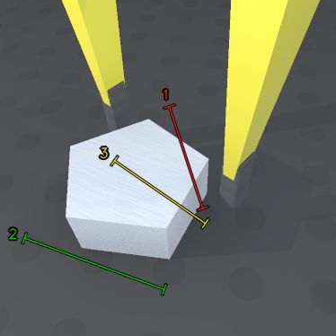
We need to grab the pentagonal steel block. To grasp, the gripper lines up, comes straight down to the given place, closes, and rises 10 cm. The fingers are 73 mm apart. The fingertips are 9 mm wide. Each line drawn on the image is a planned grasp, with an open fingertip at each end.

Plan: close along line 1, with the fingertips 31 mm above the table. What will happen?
The fingers miss it, and close on air.
